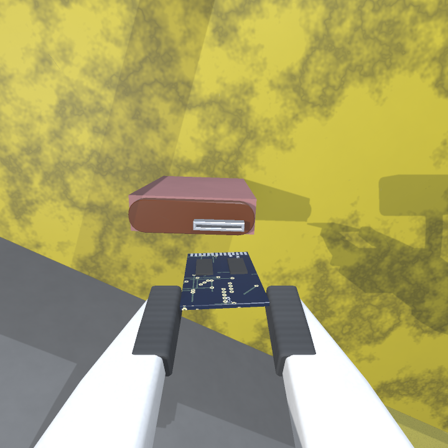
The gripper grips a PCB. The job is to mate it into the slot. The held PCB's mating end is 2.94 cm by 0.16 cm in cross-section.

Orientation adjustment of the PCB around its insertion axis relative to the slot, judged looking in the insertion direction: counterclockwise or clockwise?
clockwise

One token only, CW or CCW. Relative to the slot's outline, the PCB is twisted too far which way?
CCW

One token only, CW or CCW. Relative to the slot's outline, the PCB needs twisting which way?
CW

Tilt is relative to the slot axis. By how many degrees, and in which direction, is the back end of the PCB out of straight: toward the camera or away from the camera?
2°, toward the camera

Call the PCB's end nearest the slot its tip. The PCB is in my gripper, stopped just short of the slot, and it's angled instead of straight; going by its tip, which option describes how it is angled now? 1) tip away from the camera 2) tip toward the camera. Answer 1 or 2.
1

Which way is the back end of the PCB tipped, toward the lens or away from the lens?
Toward the lens

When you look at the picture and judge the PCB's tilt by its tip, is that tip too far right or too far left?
The tip is too far left.

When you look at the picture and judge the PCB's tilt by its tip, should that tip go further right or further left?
The tip should go further right.

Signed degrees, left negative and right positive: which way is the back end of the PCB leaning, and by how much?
+4°
